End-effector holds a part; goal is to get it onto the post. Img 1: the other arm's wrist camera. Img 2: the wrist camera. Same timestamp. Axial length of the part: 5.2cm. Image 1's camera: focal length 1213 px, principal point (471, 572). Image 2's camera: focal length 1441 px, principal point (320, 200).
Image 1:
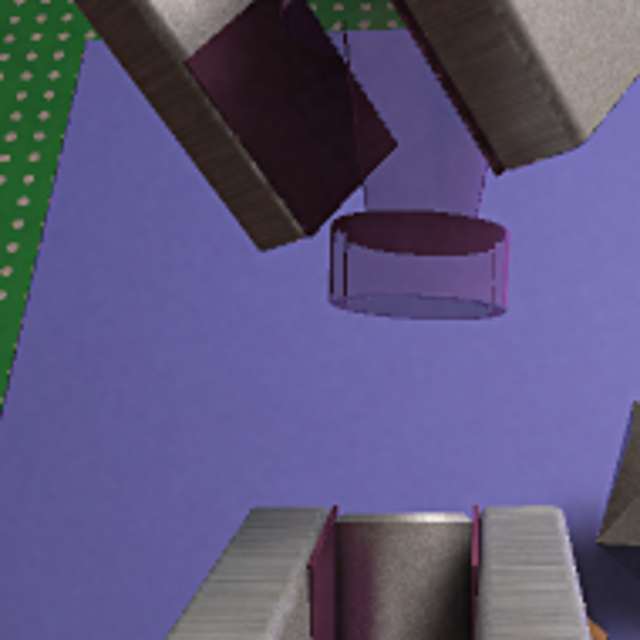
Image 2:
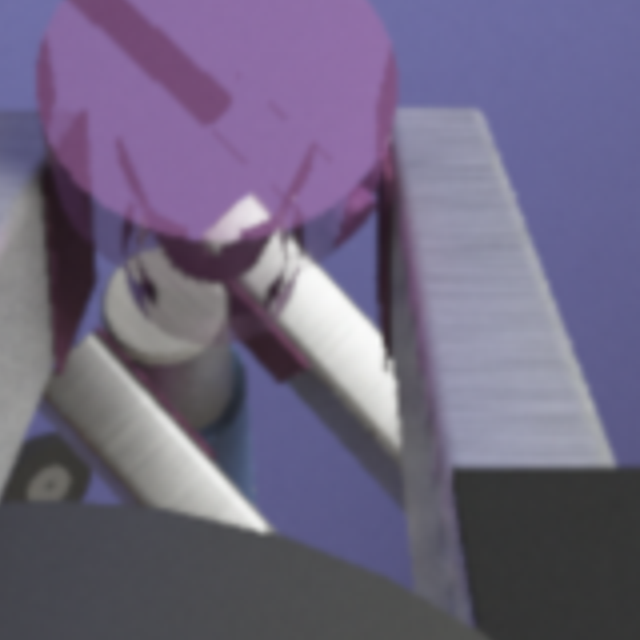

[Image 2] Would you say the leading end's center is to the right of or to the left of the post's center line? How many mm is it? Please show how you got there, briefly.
Leading end at (212, 264), post at (162, 301)
Gap along the axis ≈ 28.6 mm
Pushed straight on, it lands at (220, 334)
Its miss has a component of 52.2 px right
Scale that way ≈ 6.21 px/mm
Offset = 52.2 / 6.21 = 8.4 mm
Answer: Right, 8.4 mm
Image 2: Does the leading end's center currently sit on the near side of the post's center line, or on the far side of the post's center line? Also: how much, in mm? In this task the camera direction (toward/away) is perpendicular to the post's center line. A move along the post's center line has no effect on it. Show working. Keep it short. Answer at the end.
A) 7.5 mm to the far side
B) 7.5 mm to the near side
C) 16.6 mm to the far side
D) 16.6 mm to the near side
Image 2: leading end at (212, 264), post at (162, 301)
Image 1: leading end at (417, 308), post at (404, 514)
Let g be the gap along the axis, d the offset away from image 2's camera, and s the offset to the right in image 2
s ≈ 8.4 mm
In image 2 it looks 3.6 mm out along the axis: 0.38 g + 0.92 d - 0.04 s = 3.6
In image 1 it looks 28.7 mm out along the axis: 1.0 g - 0.01 d = 28.7
Solving: g = 28.6 mm, d = -7.5 mm
Answer: B
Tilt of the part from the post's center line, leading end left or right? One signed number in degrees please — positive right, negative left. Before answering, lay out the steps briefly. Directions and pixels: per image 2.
Leading end at (212, 264)
50 mm back along its center line: (218, 86)
If it were straight, that would be at (192, 89)
The difference has a component of 26.0 px right
At about 8.94 px/mm, that's 26.0 / 8.94 = 2.9 mm
Its back end leans asin(2.9 / 50) = 3° that way, so its leading end points left
Answer: -3
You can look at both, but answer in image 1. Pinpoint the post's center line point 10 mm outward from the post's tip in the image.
(403, 447)
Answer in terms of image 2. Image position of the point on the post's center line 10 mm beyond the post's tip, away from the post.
(157, 277)
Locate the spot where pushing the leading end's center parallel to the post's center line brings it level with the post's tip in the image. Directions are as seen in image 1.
(418, 513)
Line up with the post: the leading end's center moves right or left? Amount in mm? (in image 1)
Left, 2.1 mm
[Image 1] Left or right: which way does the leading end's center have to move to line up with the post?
Left
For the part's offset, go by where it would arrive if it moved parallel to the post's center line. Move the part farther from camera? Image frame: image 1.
Yes
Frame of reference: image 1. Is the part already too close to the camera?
Yes
